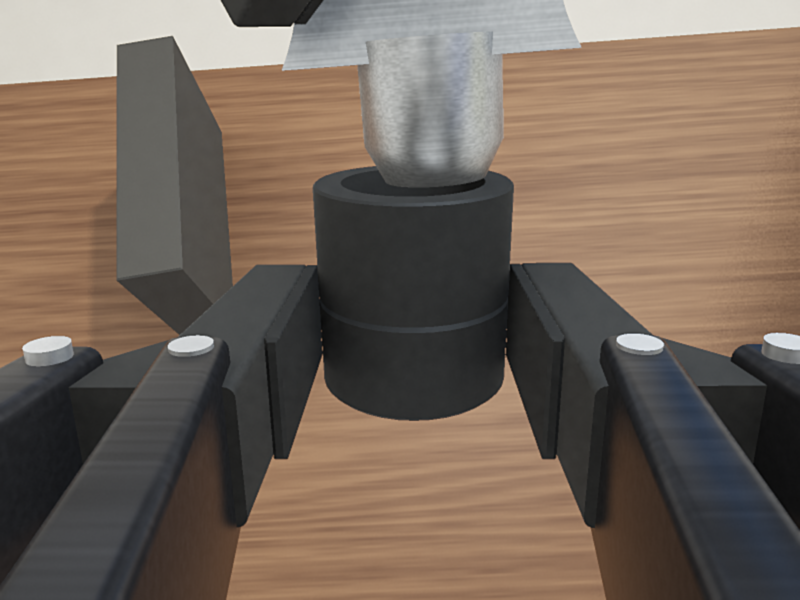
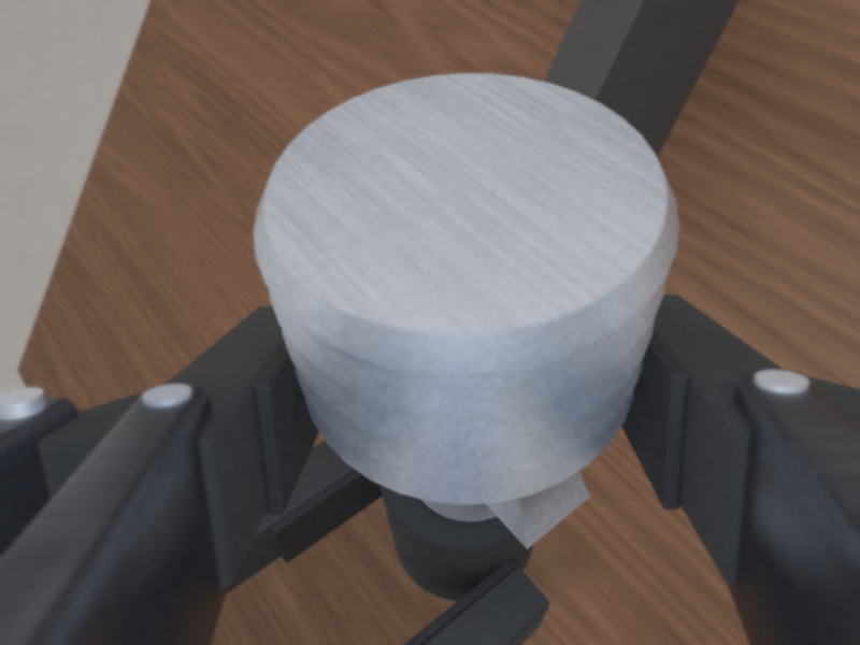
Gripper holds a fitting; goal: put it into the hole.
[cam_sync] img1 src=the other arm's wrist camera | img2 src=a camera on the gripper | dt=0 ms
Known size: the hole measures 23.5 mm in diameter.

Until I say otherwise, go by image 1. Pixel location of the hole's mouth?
(412, 180)

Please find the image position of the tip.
(435, 177)

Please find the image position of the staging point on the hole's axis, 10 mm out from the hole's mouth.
(412, 117)

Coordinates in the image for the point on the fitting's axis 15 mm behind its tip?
(430, 79)

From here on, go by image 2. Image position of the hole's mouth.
(462, 463)

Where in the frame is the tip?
(470, 479)

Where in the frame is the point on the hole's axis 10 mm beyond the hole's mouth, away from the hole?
(462, 438)

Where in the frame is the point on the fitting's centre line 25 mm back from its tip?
(468, 405)

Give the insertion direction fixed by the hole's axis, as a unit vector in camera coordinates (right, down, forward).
[0.04, 0.59, 0.80]

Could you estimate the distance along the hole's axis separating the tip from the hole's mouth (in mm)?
1

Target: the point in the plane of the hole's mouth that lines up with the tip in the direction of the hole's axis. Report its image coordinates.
(470, 480)

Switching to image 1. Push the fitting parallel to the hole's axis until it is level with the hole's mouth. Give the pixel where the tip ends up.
(435, 182)

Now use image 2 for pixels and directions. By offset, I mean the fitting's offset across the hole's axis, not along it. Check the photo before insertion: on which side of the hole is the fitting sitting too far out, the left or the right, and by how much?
The right, 1 mm

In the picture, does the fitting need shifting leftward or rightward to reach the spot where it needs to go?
It needs shifting leftward.

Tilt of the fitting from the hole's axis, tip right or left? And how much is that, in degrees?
1° right

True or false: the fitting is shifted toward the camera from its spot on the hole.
True

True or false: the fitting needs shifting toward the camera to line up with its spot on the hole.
False

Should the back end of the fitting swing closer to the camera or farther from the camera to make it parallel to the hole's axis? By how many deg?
4° closer

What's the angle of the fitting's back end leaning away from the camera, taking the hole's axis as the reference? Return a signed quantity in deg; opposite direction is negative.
4

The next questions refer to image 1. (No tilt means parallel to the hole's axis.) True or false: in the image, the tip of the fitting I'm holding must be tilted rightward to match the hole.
False

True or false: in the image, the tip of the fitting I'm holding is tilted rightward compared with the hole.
True

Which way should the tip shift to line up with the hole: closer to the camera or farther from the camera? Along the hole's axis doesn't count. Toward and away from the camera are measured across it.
Farther

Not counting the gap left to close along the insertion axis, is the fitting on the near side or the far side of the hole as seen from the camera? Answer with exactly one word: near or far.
near
